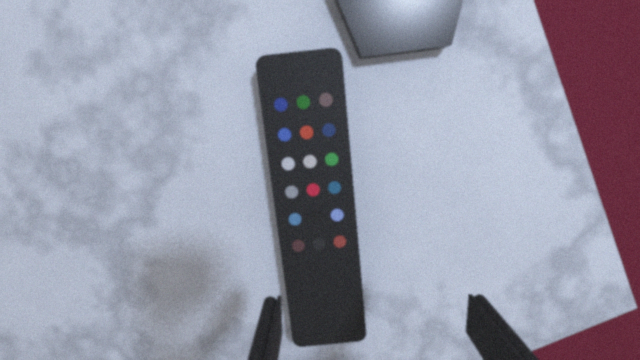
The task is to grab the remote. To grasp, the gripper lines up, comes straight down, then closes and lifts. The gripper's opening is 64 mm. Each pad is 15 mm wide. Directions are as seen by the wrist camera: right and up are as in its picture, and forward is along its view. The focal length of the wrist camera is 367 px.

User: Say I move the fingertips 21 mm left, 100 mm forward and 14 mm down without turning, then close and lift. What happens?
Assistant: It's held firmly, and lifts cleanly.

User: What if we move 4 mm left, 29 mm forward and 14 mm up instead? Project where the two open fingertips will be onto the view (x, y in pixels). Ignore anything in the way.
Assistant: [279, 257] and [429, 255]

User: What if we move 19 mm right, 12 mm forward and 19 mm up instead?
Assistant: [336, 252] and [505, 250]

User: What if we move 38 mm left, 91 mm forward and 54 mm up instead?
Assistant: [235, 168] and [342, 167]

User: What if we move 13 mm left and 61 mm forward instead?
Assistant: [269, 271] and [394, 270]
